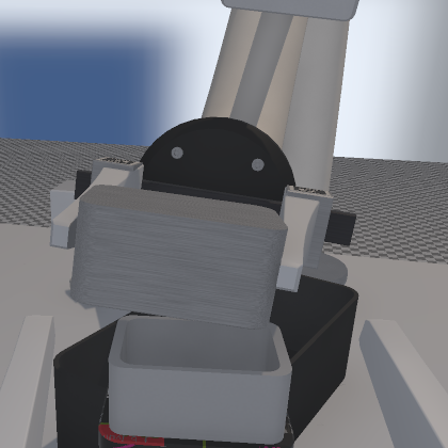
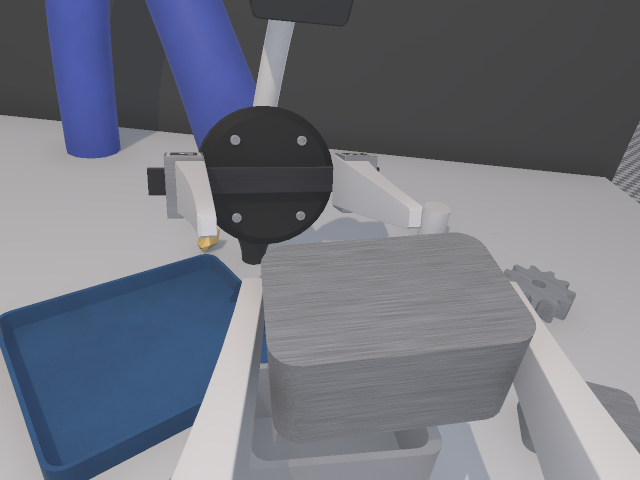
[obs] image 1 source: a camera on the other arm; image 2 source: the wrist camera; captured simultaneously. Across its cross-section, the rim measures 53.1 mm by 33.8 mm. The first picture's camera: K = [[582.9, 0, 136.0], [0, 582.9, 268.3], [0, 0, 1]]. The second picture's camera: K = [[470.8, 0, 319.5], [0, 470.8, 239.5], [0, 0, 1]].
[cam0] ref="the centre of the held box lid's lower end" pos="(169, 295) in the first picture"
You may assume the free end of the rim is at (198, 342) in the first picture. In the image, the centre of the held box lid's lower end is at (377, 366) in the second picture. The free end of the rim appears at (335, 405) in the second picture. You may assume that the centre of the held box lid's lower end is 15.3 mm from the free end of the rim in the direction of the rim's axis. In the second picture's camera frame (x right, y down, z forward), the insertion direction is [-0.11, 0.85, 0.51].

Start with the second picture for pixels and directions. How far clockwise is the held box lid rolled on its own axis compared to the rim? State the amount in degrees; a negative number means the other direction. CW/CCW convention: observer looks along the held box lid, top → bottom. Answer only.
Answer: +1
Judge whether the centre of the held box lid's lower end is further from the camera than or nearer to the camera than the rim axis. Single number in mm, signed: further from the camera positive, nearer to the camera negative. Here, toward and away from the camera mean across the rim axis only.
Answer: +3
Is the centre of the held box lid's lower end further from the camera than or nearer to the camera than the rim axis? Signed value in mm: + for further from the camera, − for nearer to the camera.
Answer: +3
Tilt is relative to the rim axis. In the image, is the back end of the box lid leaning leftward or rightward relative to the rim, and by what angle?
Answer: Leftward, 3°
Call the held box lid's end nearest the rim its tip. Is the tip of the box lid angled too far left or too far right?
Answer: Too far right
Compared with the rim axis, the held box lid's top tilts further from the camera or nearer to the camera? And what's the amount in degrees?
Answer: nearer, 8 degrees
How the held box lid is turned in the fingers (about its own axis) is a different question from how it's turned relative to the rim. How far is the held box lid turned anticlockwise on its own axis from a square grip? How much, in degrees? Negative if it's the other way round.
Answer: +8
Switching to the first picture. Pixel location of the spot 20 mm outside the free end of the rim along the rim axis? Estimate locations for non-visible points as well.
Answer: (202, 283)
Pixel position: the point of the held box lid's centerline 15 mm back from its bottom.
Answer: (177, 247)
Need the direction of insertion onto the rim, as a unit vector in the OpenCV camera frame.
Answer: [-0.01, 0.93, 0.37]
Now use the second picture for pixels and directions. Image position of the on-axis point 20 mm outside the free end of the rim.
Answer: (344, 352)
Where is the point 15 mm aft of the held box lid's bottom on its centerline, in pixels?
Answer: (383, 327)
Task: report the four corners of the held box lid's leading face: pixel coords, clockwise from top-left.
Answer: (265, 323), (454, 305), (512, 416), (274, 447)
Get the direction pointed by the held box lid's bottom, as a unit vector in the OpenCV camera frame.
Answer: [-0.02, 0.79, 0.61]
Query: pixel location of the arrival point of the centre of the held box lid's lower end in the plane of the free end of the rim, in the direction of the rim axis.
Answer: (368, 405)
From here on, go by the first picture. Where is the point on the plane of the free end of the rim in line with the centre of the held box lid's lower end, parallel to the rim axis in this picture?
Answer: (168, 340)
